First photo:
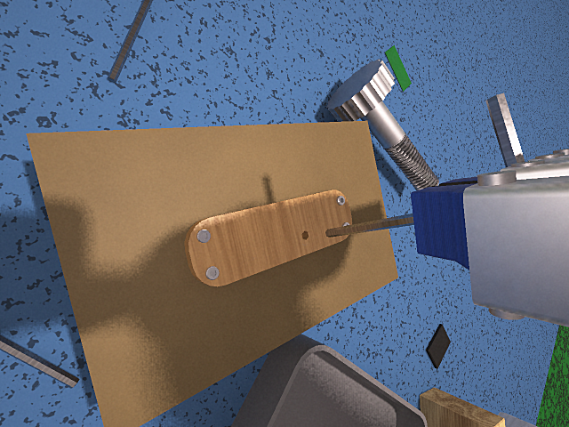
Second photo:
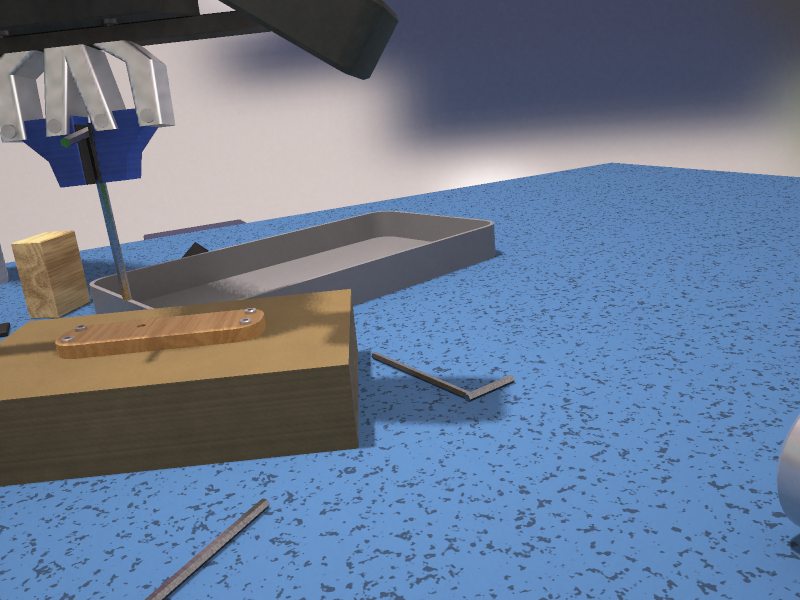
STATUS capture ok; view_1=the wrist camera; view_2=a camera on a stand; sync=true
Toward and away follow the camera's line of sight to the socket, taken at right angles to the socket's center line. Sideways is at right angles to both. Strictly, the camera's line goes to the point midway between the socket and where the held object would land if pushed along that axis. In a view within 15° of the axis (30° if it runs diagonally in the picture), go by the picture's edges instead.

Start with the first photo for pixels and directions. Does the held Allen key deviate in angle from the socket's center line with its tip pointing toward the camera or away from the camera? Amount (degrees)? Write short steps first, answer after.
If it were straight, the held Allen key would be seen about 42° from end-on
It's seen about 40° from end-on
Its back end leans 42 - 40 = 2° toward the camera, so its tip points away from the camera
Answer: away, 2 degrees
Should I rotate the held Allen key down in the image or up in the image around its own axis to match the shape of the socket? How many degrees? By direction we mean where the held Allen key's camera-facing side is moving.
Can't tell exactly from this view: probably between 5 degrees up and 25 degrees down. A closer look or another angle would help.
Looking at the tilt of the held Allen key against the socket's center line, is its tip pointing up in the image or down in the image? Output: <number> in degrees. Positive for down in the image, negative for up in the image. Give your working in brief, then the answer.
Tip at (328, 233)
30 mm back along its center line: (392, 222)
If it were straight, that would be at (396, 231)
The difference has a component of 9.4 px up in the image
At about 3.37 px/mm, that's 9.4 / 3.37 = 2.8 mm
Its back end leans asin(2.8 / 30) = 5° that way, so its tip points down in the image
Answer: +5
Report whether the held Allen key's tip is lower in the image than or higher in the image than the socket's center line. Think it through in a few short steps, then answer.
Tip at (328, 233), socket at (305, 235)
Gap along the axis ≈ 10.6 mm
Pushed straight in, it lands at (310, 233)
Its miss has a component of 1.6 px up in the image
Scale that way ≈ 2.41 px/mm
Offset = 1.6 / 2.41 = 0.7 mm
Answer: higher
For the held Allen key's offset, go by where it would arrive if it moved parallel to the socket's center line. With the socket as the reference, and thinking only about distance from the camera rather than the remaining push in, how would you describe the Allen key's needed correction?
Closer to the camera
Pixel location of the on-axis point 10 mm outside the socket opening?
(321, 235)
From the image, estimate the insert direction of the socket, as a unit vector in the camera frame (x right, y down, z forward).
[-0.55, 0.07, 0.83]
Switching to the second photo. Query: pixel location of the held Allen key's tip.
(127, 299)
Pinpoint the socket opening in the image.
(140, 325)
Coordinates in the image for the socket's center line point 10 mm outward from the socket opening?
(135, 300)
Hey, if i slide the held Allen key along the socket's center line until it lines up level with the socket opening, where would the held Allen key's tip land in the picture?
(133, 326)
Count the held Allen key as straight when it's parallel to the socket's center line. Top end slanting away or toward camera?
toward
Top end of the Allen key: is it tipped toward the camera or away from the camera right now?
toward
